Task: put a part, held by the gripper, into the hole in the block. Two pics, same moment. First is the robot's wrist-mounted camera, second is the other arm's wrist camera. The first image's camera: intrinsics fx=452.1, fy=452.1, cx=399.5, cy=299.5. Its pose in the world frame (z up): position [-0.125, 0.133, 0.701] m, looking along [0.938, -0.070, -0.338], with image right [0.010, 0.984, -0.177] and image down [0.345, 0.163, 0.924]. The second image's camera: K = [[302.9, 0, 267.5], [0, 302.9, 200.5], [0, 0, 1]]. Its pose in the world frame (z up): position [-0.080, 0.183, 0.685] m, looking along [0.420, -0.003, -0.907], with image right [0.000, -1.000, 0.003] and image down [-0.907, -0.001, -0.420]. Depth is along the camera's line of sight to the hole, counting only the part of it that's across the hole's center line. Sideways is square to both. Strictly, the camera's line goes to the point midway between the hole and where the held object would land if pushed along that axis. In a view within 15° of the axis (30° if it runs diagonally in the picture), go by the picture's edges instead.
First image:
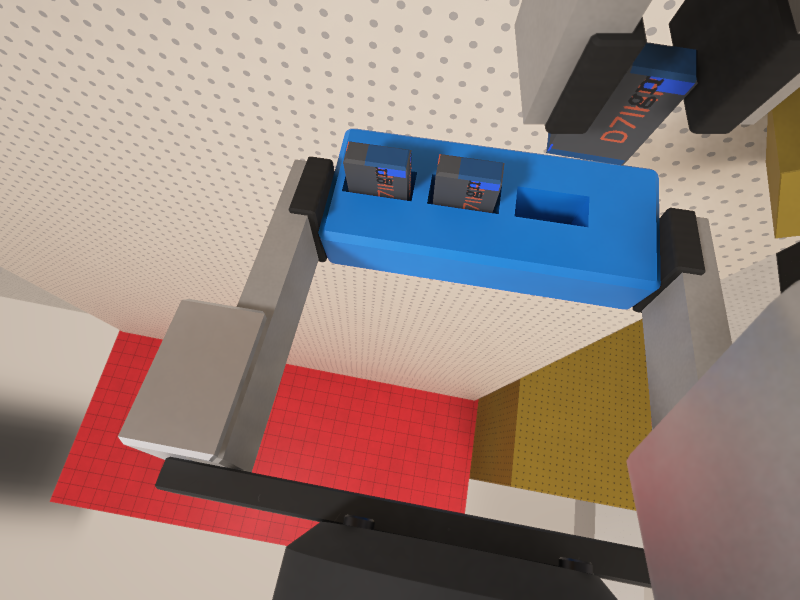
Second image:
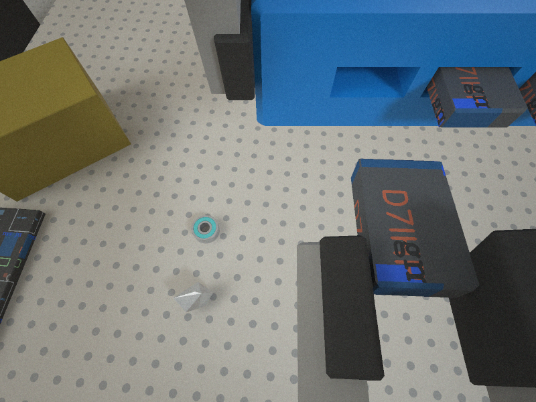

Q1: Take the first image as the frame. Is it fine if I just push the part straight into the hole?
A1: Not yet. Swing the part's rear end 4.0° left and 3.7° away from the camera, pivoting on its leading end. Then slide it straight in.
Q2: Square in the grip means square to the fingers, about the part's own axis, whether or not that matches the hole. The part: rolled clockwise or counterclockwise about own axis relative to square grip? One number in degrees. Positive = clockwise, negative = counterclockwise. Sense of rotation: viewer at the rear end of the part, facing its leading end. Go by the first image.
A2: 10.6
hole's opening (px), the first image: (552, 206)
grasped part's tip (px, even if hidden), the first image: (584, 148)
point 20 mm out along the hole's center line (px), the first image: (581, 156)
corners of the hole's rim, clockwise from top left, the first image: (517, 186), (589, 196), (588, 227), (514, 216)
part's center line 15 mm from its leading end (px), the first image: (619, 97)
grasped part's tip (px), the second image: (393, 167)
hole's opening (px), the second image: (372, 83)
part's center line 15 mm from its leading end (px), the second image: (407, 237)
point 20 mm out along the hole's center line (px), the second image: (386, 155)
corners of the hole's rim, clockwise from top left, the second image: (337, 67), (420, 67), (403, 97), (329, 97)
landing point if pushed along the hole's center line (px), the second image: (375, 80)
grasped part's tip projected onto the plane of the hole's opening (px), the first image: (549, 208)
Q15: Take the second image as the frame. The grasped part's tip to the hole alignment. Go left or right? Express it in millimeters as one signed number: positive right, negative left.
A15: -0.8
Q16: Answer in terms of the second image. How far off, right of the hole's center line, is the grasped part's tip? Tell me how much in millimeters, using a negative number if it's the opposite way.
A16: 0.8
